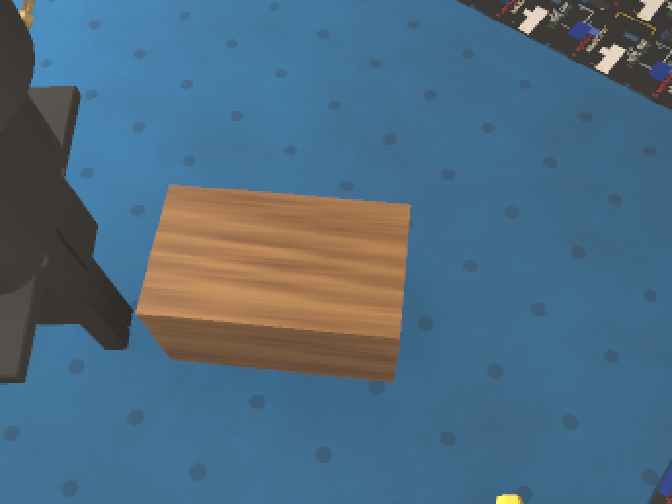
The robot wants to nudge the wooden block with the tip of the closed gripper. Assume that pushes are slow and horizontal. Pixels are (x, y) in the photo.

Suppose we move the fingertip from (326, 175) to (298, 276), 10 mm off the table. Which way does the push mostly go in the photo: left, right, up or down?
down

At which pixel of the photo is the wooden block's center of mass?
(284, 286)

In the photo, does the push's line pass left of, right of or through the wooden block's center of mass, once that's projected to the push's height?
Through it

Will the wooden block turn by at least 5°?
No.
